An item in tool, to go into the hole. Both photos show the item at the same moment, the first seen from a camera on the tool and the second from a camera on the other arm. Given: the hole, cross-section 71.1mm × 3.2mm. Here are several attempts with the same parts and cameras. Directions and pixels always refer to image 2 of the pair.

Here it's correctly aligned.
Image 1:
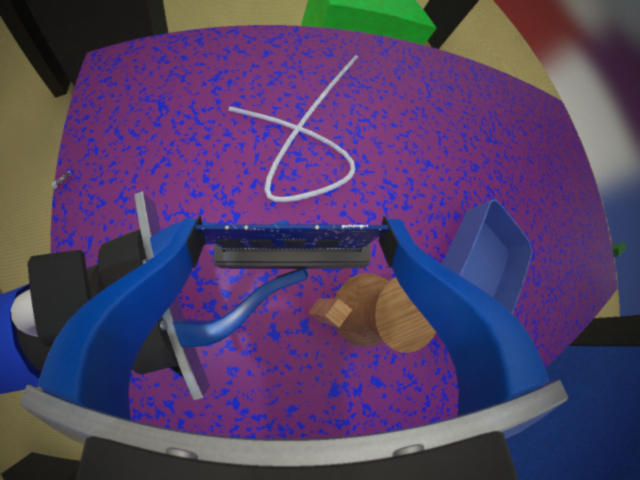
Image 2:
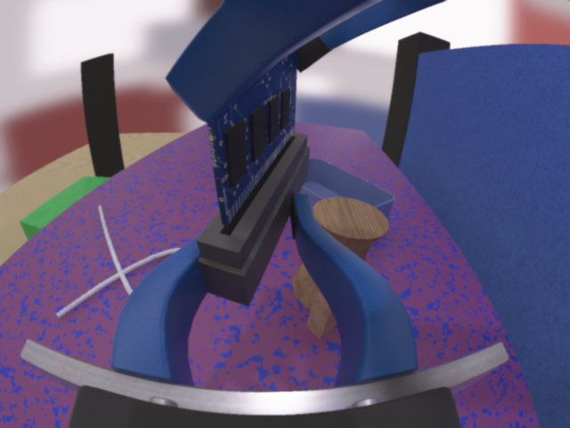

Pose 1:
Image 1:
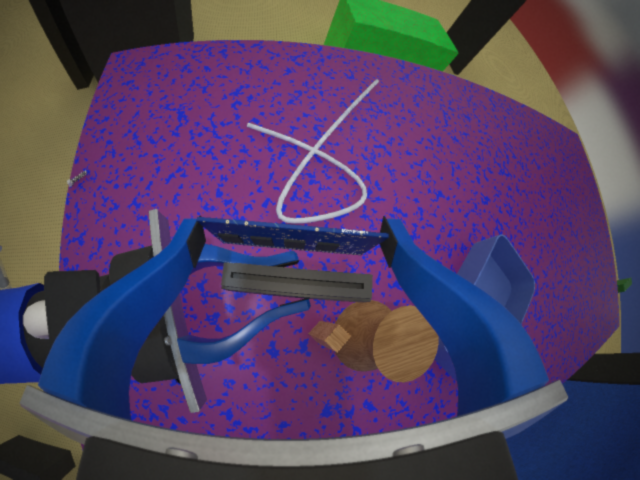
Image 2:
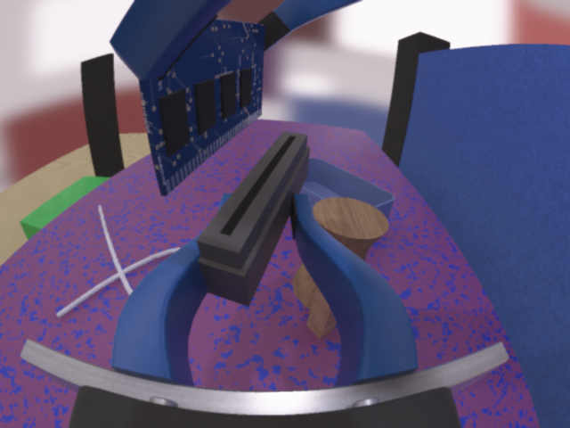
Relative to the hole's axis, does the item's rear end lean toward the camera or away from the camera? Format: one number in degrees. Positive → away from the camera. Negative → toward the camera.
-0.4
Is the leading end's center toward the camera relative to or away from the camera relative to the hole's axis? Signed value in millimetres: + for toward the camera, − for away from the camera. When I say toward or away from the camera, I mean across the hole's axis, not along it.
-2.7
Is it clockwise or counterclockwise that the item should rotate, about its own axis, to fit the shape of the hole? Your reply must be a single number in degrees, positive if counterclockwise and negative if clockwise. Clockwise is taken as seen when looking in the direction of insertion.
-0.2
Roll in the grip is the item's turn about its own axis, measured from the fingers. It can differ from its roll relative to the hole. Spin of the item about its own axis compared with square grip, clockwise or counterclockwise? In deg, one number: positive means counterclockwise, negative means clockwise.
-5.1
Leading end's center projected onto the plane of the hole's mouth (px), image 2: [227, 169]
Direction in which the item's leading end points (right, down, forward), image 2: [-0.05, 0.76, 0.65]

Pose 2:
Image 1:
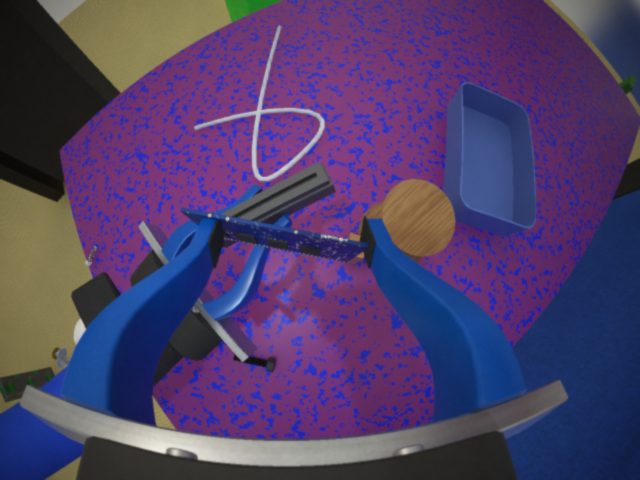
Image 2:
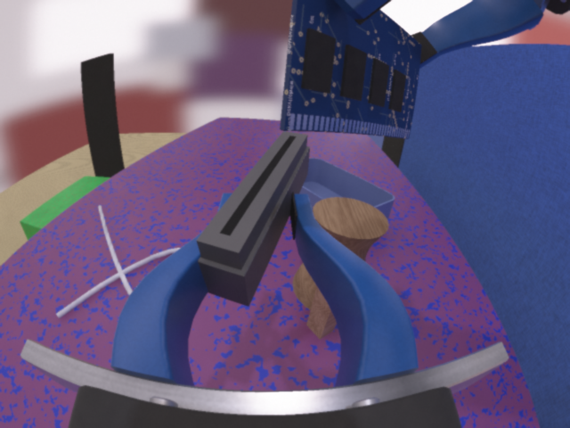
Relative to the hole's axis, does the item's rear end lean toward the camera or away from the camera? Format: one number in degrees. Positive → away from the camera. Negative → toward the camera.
+14.8
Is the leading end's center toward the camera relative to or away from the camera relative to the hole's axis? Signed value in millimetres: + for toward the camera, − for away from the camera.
+2.4
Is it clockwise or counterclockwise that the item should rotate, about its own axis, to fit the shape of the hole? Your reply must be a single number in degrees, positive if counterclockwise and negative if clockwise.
+35.1
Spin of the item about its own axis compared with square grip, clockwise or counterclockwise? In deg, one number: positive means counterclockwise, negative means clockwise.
-11.2
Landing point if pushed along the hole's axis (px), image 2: [356, 183]
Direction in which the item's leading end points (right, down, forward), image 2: [-0.09, 0.90, 0.44]

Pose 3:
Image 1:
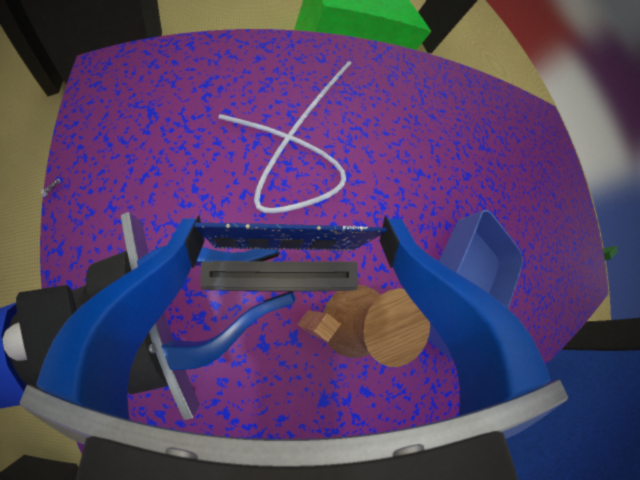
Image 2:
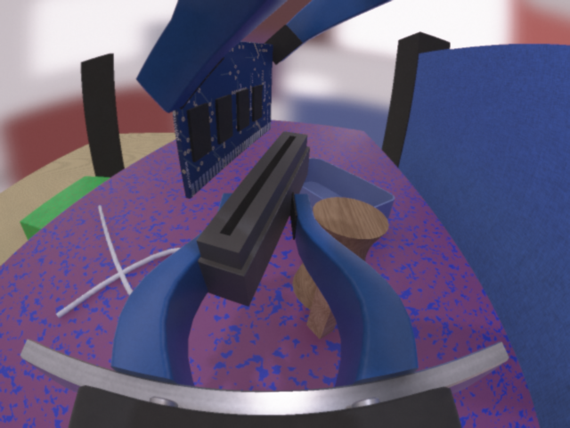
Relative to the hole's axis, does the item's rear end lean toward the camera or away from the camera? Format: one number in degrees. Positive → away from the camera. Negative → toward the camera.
+3.5
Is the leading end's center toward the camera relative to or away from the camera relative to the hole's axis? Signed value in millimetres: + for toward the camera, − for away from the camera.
-8.0
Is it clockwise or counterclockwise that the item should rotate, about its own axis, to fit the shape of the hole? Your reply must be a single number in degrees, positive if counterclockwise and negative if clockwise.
0.0
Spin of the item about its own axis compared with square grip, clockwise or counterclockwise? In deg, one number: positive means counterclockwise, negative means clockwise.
0.0
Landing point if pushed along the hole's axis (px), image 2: [240, 161]
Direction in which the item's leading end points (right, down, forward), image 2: [-0.03, 0.80, 0.60]
